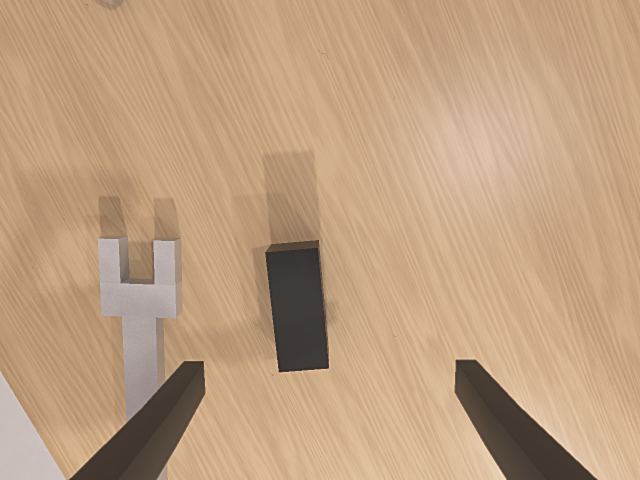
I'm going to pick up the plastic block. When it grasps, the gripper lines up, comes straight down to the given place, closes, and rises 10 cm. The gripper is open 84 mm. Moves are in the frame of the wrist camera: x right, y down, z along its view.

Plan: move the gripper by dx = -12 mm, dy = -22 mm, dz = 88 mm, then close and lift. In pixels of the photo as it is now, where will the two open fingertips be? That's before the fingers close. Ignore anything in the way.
(226, 284) and (382, 283)

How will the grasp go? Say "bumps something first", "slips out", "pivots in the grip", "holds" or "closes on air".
holds

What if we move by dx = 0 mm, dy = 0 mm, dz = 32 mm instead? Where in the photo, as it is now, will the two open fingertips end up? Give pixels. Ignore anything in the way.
(225, 352) and (430, 351)

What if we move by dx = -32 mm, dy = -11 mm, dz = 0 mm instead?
(111, 345) and (360, 344)

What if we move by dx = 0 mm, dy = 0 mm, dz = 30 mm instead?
(224, 354) and (432, 353)

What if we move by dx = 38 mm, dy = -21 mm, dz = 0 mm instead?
(318, 313) and (570, 311)

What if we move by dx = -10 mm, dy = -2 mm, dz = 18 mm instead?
(189, 356) and (412, 355)

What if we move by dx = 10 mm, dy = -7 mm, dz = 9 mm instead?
(239, 350) and (474, 349)

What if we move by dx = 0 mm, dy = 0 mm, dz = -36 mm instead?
(167, 421) and (499, 421)
